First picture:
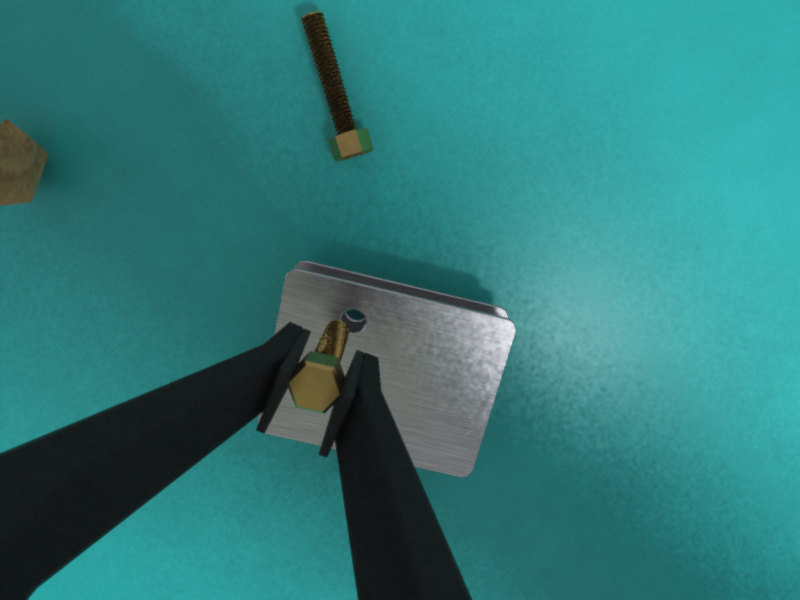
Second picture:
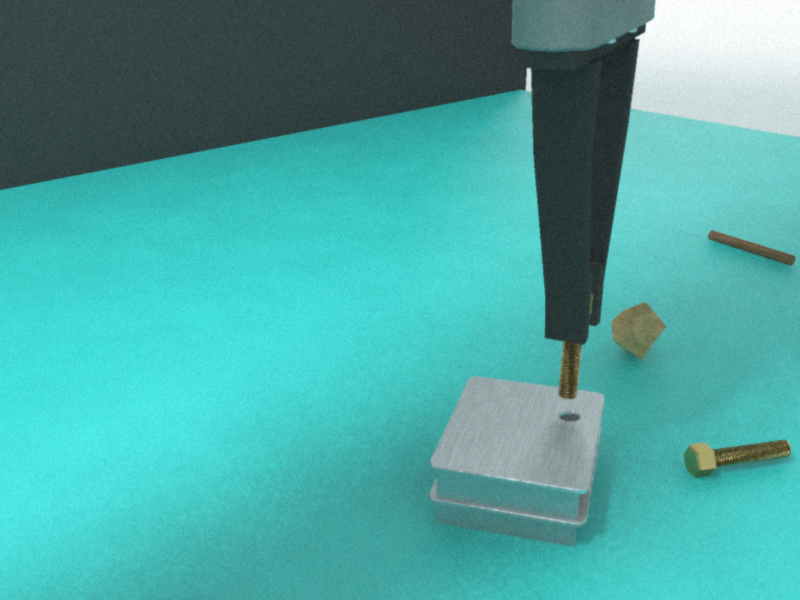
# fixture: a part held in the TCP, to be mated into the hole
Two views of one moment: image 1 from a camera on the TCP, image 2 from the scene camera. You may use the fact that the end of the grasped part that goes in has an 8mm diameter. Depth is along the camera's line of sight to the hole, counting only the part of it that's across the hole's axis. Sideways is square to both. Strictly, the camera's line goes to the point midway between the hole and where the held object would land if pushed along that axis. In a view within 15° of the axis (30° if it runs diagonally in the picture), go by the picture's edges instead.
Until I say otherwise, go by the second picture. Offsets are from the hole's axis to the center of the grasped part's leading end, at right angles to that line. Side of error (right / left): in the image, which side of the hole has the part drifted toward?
Left

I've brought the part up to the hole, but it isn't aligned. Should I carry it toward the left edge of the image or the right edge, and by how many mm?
The right edge, 2 mm

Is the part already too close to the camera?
No

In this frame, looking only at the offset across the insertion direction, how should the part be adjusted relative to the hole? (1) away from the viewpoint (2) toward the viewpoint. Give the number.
2
